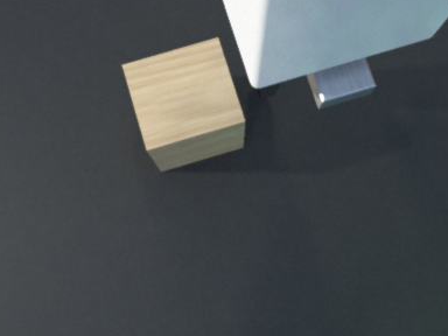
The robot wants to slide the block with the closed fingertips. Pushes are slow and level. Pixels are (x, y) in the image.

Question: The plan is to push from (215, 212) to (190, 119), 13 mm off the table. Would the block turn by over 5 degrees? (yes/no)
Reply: no
